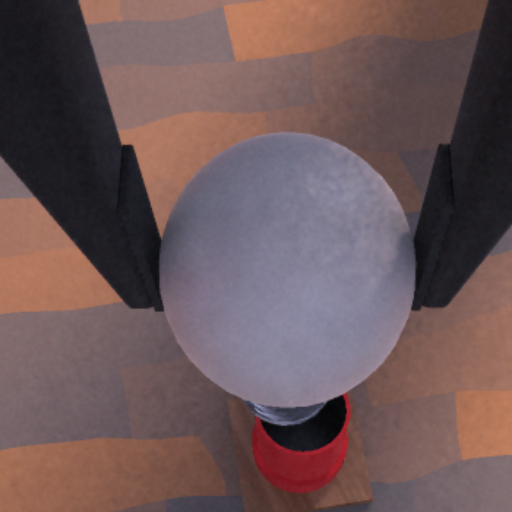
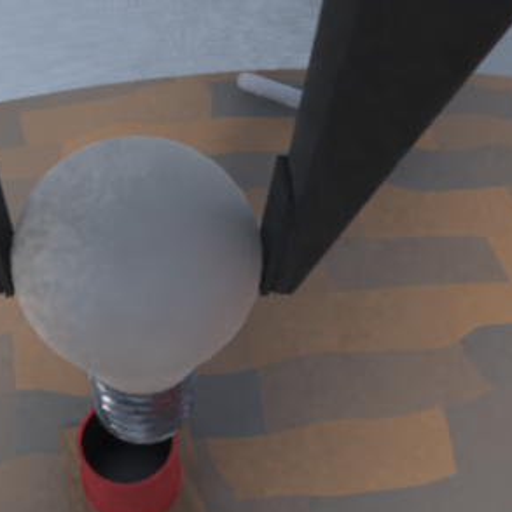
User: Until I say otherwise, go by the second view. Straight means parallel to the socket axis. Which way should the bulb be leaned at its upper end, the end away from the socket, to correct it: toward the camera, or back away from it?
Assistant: Toward the camera
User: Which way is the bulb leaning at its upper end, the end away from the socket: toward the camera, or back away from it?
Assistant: Back away from it
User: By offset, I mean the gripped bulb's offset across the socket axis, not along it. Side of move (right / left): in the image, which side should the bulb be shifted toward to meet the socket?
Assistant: Left
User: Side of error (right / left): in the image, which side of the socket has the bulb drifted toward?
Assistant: Right
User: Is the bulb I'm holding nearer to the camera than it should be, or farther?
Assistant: It's farther than it should be.
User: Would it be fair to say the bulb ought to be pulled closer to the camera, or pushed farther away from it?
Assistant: pulled
